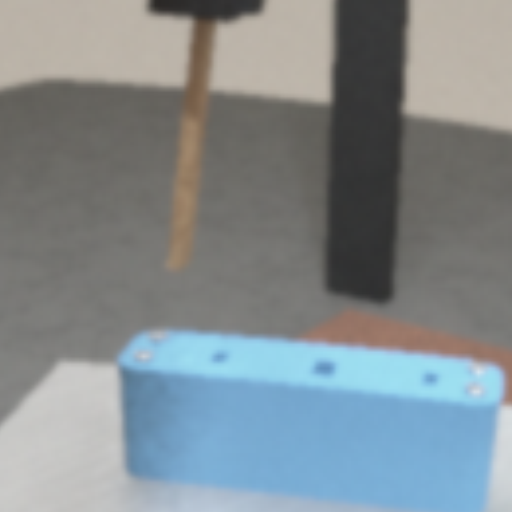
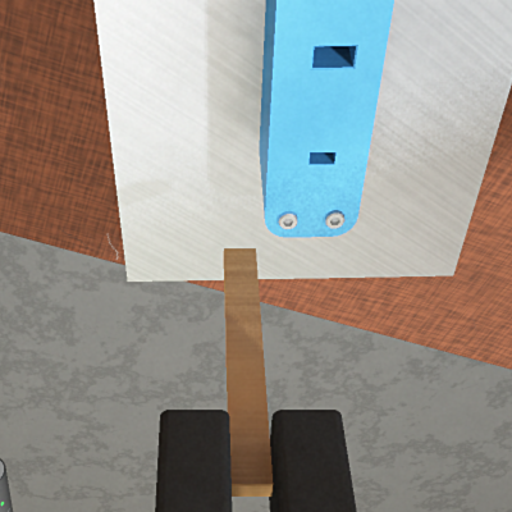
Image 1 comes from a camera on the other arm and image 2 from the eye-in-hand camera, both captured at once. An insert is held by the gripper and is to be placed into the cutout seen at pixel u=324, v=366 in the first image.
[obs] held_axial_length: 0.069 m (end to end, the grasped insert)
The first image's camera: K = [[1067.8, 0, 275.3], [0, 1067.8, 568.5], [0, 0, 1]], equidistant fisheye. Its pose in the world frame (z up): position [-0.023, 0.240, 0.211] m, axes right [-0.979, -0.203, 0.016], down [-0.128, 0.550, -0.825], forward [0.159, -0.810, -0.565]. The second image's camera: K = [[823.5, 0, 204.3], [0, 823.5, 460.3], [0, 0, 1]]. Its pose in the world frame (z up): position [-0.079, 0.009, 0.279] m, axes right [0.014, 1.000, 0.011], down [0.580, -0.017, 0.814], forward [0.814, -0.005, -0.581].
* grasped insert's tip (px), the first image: (179, 265)
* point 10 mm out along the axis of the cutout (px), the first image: (326, 322)
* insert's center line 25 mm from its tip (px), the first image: (189, 160)
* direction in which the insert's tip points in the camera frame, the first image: [-0.13, 0.81, 0.57]
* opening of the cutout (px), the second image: (334, 57)
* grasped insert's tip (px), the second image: (239, 253)
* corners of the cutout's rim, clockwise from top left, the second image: (314, 47), (356, 46), (353, 68), (312, 68)
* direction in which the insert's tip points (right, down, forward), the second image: [0.00, -0.74, 0.67]
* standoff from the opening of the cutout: 14 mm
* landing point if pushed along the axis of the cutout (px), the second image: (237, 214)
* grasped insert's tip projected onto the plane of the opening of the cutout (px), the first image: (180, 321)

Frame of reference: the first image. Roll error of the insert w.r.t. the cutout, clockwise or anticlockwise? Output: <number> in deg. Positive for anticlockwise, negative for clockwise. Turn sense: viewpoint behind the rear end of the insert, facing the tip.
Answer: -1

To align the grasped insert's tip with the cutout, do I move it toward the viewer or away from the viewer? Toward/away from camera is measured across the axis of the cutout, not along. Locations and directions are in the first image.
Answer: toward

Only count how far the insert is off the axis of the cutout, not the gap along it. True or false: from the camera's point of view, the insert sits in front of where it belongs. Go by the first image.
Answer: False

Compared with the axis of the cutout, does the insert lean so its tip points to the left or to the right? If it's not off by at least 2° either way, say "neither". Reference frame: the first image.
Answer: left

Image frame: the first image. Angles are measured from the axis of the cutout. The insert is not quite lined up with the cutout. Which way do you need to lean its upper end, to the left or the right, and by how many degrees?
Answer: To the left, 6°

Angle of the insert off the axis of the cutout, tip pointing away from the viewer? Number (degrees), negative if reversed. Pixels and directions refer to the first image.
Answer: +1

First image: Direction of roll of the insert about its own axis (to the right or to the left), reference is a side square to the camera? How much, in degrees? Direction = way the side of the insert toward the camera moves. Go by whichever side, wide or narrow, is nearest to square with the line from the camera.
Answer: Can't tell exactly from this view: probably between 28° left and 31° right. A closer look or another angle would help.

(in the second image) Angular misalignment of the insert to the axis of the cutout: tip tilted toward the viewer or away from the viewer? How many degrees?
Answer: away, 6°

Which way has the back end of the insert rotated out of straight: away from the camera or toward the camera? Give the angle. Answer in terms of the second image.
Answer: Toward the camera, 6°
